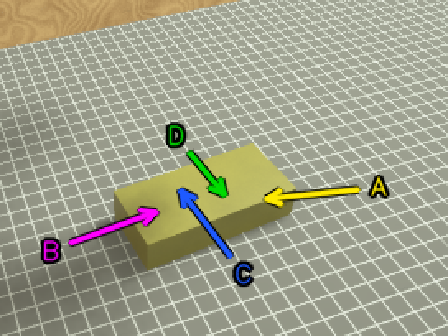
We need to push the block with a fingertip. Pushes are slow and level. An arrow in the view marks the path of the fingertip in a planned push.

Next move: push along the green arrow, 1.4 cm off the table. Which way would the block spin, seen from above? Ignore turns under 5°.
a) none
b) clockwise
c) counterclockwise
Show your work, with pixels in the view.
The push goes from [190, 153] to [223, 194].
In the view, it goes mostly down.
The center of mass is at [203, 202].
The push's line passes right of the center of mass.
Pushing down, right of the center of mass, turns it clockwise.
Answer: b
